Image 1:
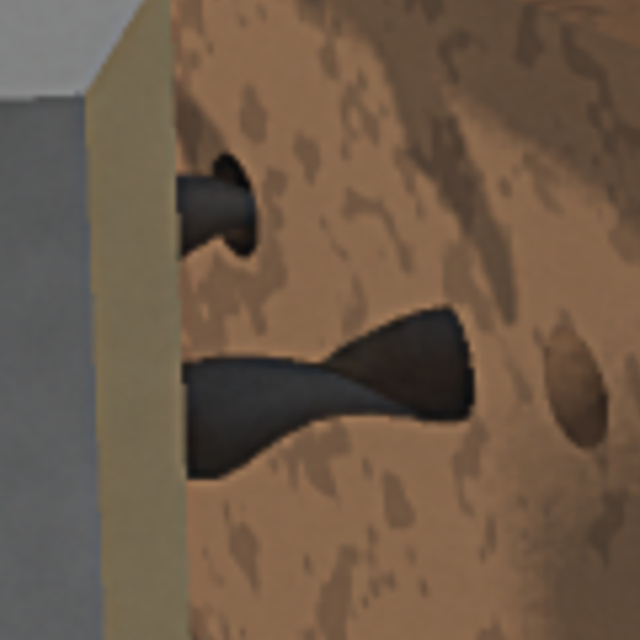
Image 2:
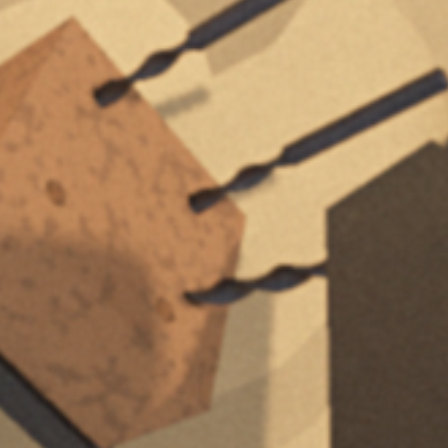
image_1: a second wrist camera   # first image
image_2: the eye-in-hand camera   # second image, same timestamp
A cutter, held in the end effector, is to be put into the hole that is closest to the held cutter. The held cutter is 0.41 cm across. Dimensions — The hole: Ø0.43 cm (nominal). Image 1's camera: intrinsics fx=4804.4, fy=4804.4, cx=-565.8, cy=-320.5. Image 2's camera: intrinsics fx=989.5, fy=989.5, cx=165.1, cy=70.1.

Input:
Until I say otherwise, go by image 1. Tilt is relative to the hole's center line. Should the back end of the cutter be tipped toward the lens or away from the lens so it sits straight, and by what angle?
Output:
Away from the lens, 11.2°
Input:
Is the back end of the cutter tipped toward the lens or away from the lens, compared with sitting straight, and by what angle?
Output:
Toward the lens, 11.2°
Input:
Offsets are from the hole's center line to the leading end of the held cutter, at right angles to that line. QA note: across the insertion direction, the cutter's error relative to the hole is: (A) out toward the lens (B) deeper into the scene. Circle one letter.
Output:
B
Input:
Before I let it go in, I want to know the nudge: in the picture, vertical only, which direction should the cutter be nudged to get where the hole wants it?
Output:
Down
